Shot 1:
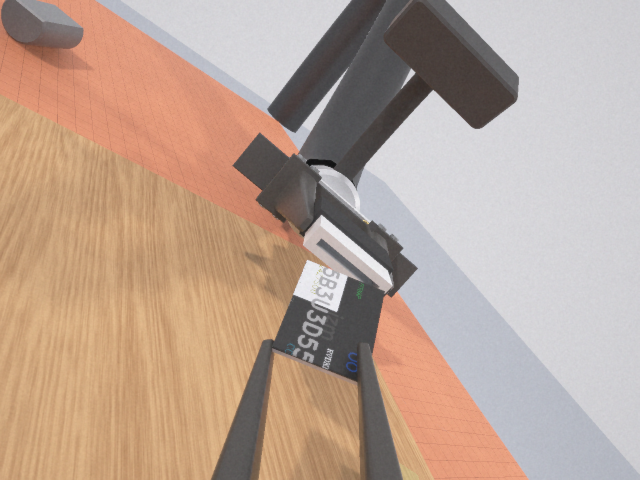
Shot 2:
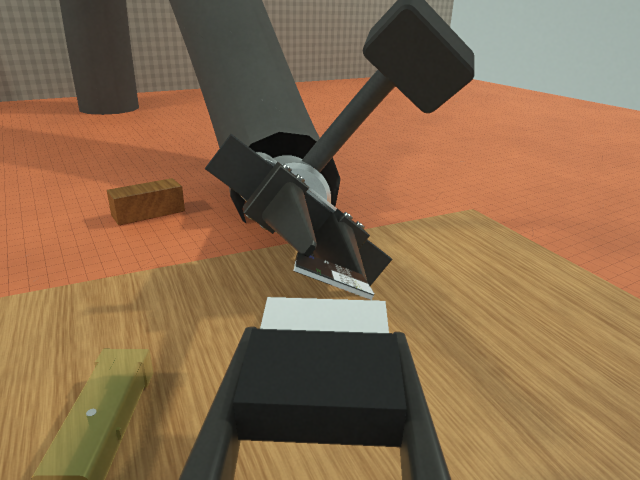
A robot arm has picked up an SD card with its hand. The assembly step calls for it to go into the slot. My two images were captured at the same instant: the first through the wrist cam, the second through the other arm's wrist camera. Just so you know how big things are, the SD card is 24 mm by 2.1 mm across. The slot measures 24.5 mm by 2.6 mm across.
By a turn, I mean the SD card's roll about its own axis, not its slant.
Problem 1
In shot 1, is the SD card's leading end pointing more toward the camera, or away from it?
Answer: Away
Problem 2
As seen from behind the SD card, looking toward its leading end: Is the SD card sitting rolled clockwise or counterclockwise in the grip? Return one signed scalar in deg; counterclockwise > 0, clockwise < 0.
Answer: -16.8
